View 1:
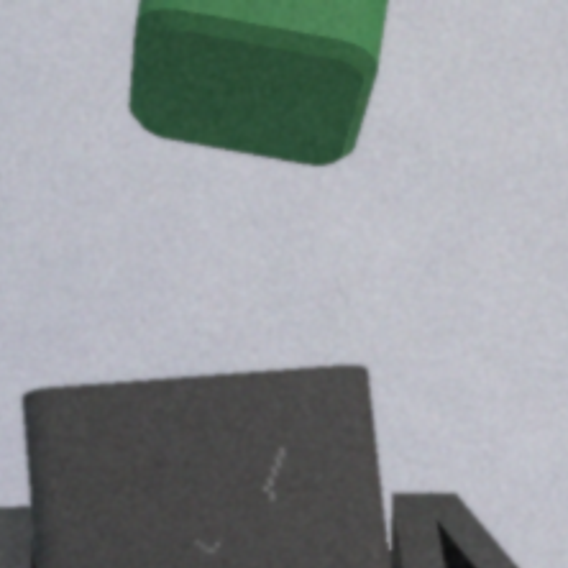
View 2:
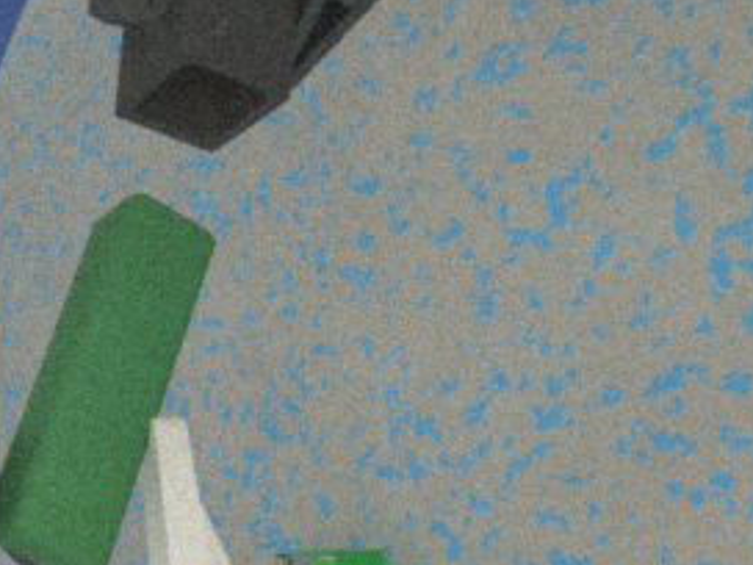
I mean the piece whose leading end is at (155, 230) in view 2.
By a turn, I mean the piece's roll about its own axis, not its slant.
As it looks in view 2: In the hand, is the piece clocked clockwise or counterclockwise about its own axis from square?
clockwise
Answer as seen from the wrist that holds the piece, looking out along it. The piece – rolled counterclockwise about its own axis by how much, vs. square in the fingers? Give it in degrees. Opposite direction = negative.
-23.9
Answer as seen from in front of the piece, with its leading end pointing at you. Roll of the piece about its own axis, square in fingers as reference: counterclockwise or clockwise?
counterclockwise
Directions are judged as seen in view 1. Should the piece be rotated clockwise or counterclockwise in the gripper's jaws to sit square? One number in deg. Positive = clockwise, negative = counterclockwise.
23.9
